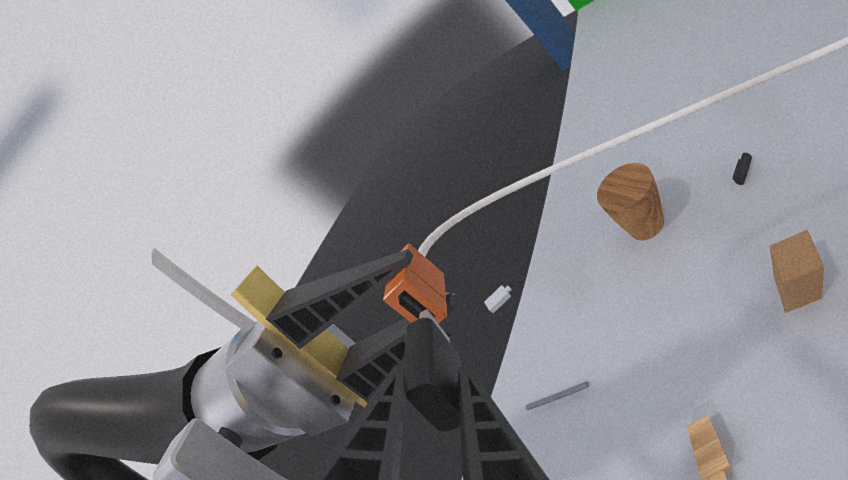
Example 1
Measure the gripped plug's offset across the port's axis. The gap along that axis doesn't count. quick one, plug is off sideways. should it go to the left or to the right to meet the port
to the left
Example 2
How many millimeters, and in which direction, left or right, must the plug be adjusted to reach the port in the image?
5.9 mm, left
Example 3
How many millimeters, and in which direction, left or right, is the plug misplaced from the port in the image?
5.9 mm, right
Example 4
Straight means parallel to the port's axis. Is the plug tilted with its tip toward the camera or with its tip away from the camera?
It's tilted 2.2° with its tip toward the camera.
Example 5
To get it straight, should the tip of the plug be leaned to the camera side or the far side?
Lean it 2.2° to the far side.
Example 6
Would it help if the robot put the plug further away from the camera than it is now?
No
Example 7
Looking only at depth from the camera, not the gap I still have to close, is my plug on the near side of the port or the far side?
It's on the far side.
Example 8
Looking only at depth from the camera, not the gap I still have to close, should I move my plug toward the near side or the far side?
Toward the near side.
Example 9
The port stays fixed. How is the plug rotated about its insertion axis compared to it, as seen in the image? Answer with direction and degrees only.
clockwise 14.8 degrees
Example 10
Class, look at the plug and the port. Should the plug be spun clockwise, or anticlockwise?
anticlockwise
